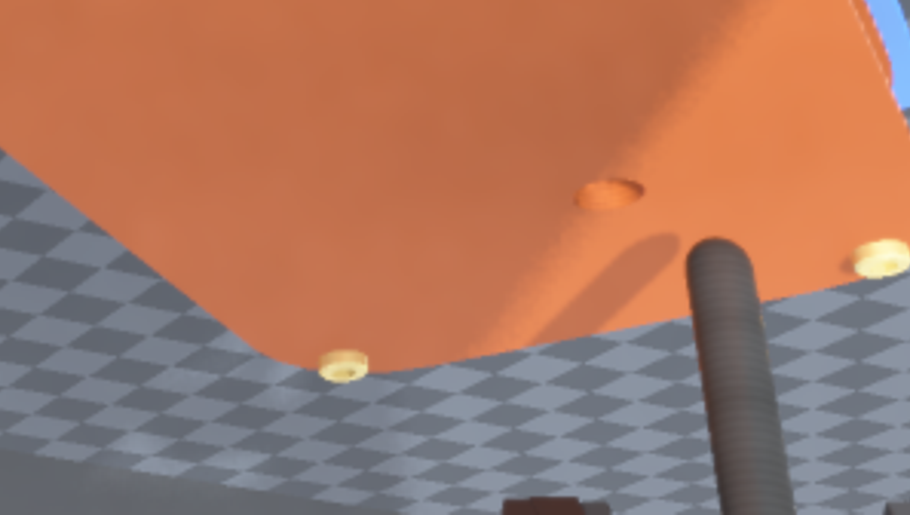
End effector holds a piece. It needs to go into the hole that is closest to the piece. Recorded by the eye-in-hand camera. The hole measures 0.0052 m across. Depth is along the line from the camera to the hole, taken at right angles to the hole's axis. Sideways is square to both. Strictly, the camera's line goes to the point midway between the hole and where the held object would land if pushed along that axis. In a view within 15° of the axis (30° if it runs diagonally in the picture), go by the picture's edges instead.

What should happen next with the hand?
Swing the piece's rear end 5 degrees right and 6 degrees farther from the camera, pivoting on its leading end. Move the piece 0.63 cm left and 0.30 cm closer to the camera. Then guide it straight in.
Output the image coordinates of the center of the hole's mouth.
(608, 195)
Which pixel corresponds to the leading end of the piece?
(714, 241)
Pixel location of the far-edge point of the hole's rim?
(612, 209)
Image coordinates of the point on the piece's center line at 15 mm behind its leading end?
(747, 448)
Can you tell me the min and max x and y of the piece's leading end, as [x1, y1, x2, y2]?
[698, 234, 729, 248]
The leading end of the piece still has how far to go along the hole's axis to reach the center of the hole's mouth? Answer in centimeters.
0.33 cm
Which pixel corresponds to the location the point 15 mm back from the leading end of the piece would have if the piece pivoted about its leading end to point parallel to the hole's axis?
(772, 455)
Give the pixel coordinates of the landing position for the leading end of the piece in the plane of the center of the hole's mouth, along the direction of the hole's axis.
(702, 197)
